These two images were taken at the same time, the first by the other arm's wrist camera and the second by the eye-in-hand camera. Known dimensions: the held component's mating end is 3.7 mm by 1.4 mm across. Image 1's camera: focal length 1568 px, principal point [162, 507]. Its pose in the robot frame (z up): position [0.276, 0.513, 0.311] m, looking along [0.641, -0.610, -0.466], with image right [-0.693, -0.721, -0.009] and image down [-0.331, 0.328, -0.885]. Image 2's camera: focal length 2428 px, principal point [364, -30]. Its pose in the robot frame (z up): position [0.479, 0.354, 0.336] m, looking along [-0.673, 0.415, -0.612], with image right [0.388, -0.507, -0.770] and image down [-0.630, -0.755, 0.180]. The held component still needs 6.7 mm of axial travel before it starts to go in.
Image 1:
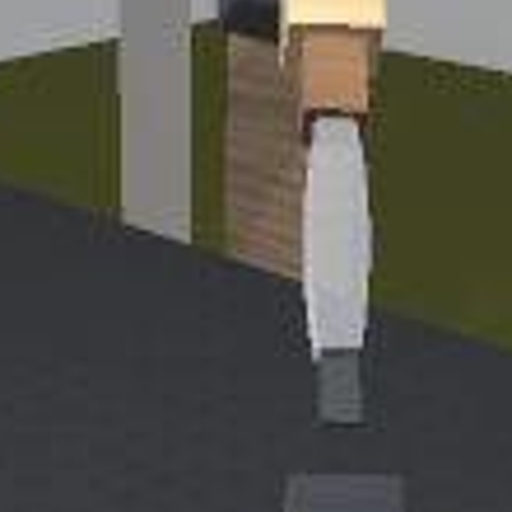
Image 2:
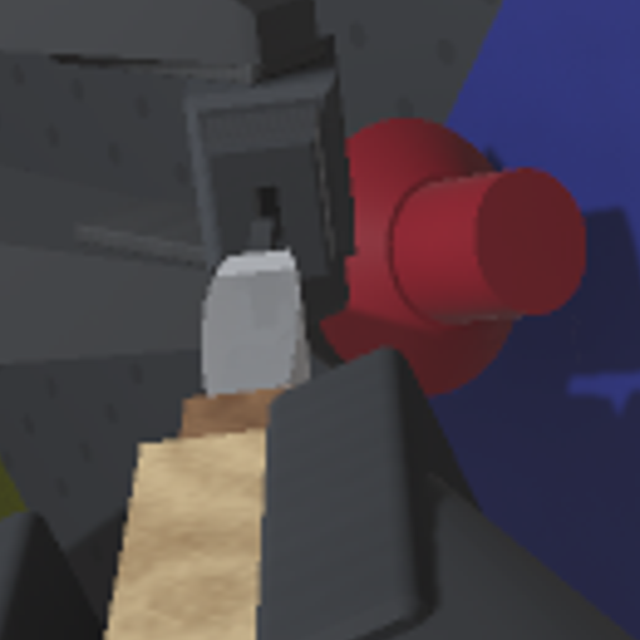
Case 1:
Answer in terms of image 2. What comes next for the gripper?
It's lined up and straight, so slide it straight in.
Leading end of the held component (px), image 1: [339, 424]
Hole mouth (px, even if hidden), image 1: [341, 490]
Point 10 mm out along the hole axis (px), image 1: [339, 393]
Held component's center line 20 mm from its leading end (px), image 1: [336, 242]
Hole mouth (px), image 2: [267, 215]
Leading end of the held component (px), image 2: [265, 246]
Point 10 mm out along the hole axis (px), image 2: [264, 262]
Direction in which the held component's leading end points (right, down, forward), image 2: [-0.02, -0.20, 0.98]
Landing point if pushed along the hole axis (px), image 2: [267, 215]
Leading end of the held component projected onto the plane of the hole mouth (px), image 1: [341, 490]
